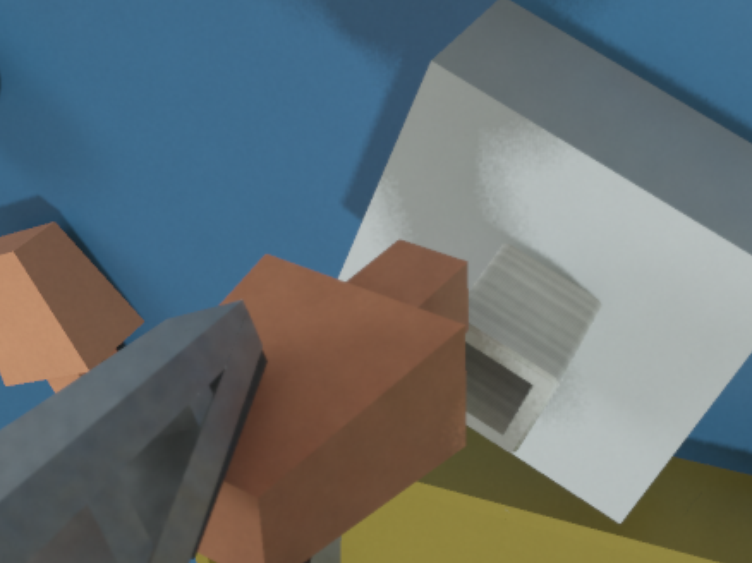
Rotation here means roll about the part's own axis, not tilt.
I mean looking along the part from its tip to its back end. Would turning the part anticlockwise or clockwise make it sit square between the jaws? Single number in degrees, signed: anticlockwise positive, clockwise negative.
-16
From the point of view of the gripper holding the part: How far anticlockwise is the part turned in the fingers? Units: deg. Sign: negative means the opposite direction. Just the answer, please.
-16
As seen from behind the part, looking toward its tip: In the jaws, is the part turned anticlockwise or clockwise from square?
clockwise
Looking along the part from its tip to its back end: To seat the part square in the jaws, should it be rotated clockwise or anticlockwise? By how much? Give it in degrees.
16° clockwise
